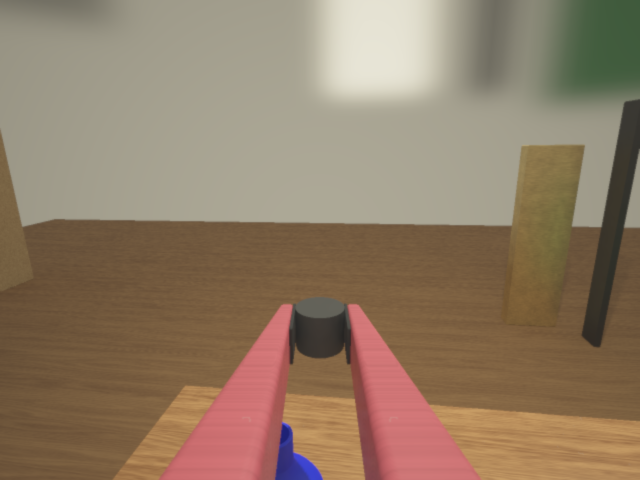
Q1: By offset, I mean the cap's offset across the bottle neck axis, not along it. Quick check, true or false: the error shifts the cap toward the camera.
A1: False

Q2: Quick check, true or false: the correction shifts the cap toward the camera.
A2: True

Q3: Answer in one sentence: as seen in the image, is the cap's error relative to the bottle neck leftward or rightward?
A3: Its error is rightward.

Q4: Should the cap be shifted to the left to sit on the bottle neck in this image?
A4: Yes

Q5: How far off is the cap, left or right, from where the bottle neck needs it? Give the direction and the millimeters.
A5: 23 mm right
